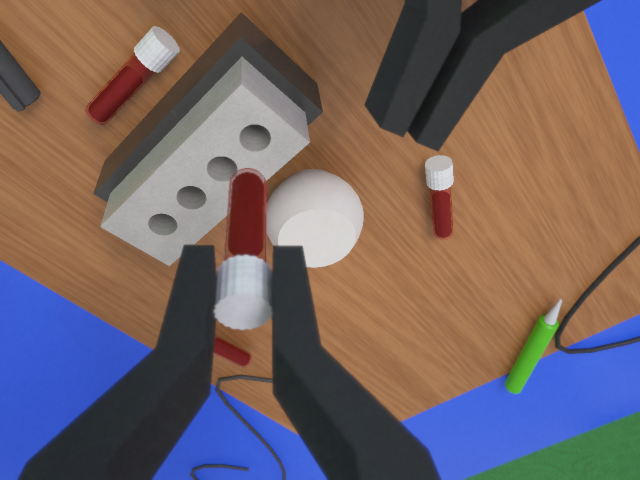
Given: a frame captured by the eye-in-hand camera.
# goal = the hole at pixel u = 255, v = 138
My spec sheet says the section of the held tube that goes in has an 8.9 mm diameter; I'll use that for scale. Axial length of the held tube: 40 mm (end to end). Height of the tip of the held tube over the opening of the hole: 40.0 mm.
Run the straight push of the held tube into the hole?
Not yet. Swing the held tube's tail end 3° toward the viewer, pivoting on its leading end. Move the held tube 2.0 mm to the right and 12.4 mm away from the viewer. Then slide it straight in.
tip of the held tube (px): (248, 181)
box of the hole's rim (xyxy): [239, 124, 270, 151]
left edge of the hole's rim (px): (239, 138)
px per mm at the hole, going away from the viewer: 2.8
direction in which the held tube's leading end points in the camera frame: [-0.07, -0.70, 0.71]
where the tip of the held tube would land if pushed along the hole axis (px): (248, 101)
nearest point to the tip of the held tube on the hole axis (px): (256, 220)
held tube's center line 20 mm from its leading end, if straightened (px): (248, 235)
